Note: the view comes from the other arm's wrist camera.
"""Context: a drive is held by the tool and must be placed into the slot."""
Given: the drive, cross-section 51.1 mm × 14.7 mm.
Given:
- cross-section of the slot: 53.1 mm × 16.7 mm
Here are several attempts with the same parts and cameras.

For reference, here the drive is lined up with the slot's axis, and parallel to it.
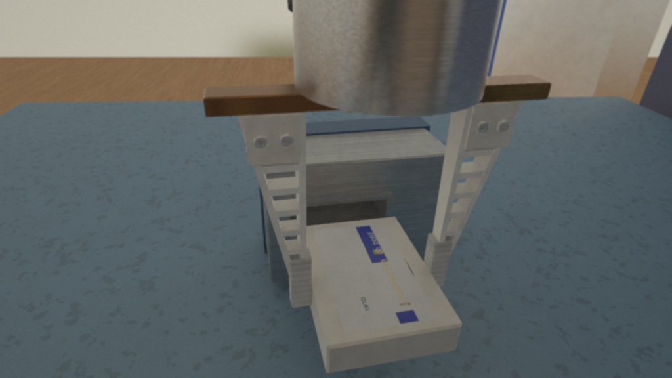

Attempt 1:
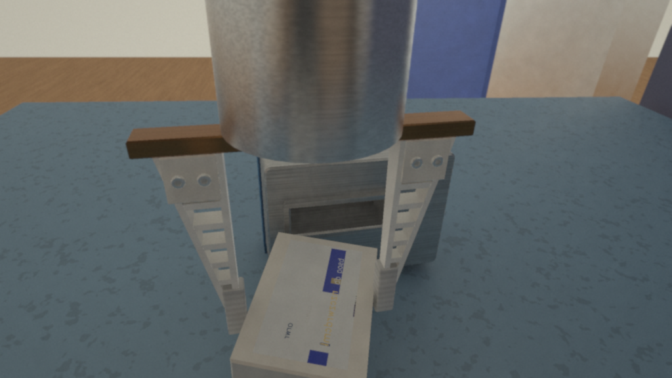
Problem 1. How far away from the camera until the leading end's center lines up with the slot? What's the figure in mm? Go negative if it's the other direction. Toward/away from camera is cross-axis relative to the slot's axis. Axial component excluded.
-5.7
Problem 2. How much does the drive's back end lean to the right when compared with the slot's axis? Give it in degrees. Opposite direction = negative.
-21
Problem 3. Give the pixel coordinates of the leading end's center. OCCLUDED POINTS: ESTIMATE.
[326, 249]

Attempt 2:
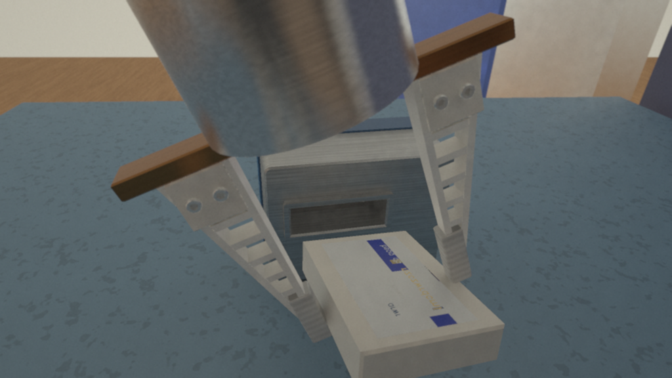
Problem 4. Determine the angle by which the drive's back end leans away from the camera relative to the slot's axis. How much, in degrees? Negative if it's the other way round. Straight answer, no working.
-7
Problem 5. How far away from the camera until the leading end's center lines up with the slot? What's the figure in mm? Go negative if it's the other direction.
2.5
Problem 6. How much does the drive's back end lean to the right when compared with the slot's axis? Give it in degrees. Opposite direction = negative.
8
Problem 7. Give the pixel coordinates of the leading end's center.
[354, 249]

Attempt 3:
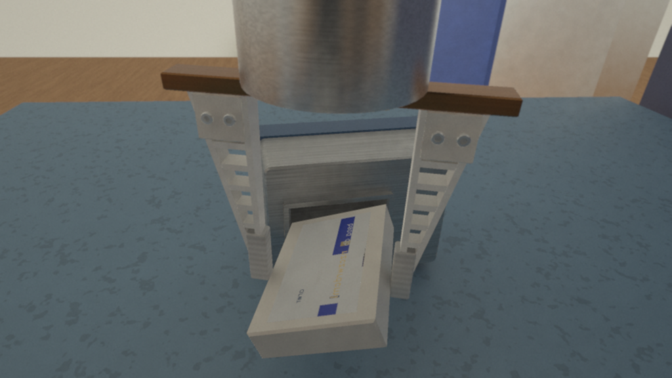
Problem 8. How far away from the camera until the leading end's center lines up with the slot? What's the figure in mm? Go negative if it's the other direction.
2.8
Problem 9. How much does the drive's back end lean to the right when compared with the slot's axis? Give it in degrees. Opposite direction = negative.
-21
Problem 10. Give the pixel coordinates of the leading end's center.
[342, 224]

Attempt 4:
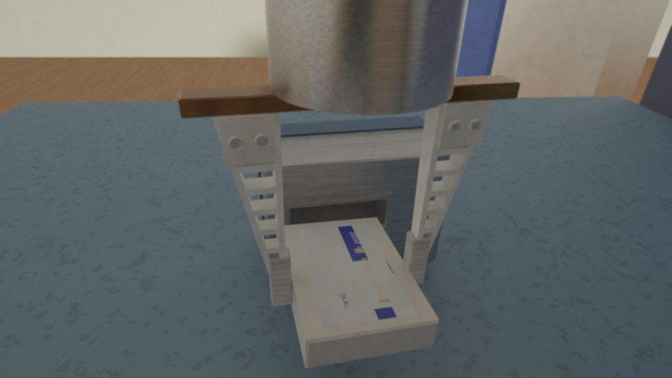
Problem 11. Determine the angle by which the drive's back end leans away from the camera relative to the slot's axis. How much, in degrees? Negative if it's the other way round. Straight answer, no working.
0
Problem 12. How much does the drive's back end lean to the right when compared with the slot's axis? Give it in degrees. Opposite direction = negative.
1
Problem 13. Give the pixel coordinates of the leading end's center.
[328, 232]

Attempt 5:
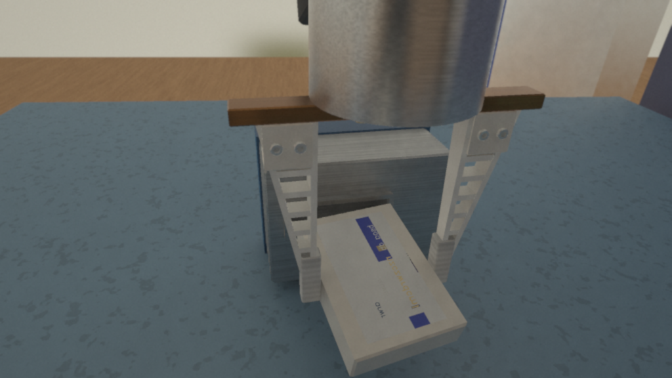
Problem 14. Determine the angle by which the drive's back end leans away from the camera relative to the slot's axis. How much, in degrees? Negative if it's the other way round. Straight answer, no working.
16
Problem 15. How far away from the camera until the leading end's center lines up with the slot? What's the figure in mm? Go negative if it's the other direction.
2.5
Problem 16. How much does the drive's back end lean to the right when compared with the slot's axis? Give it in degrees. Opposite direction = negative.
3
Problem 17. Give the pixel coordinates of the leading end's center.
[343, 221]

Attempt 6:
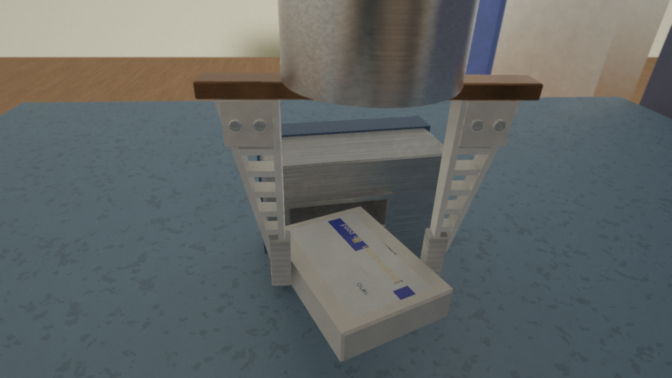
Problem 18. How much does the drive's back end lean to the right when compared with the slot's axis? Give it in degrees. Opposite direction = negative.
15
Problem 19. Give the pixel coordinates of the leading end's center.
[316, 228]
